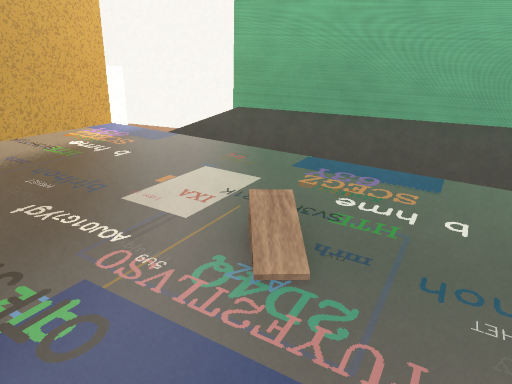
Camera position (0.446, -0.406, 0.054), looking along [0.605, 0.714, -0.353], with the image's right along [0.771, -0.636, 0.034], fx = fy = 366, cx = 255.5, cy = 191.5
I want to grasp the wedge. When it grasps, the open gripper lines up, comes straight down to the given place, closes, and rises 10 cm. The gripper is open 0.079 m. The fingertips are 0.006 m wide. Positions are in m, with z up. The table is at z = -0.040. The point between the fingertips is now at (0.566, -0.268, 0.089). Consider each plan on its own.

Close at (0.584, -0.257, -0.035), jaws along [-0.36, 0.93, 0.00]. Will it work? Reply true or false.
false

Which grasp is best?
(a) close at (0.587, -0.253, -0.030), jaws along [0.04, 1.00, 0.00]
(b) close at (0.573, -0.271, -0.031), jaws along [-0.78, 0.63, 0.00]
(b)

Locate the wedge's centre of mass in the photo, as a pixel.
(273, 227)

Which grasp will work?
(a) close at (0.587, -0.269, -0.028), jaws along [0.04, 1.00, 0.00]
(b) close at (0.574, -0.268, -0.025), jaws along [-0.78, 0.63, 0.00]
(b)

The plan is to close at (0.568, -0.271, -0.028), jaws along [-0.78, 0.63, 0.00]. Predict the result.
It's held firmly, and lifts cleanly.

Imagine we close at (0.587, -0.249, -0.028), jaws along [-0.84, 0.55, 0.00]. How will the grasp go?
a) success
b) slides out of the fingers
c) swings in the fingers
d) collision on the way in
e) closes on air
e

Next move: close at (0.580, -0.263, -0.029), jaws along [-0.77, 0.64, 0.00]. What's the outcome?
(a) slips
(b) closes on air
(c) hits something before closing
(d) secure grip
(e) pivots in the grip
d

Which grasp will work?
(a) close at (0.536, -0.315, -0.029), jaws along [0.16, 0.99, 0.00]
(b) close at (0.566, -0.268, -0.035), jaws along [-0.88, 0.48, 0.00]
(b)
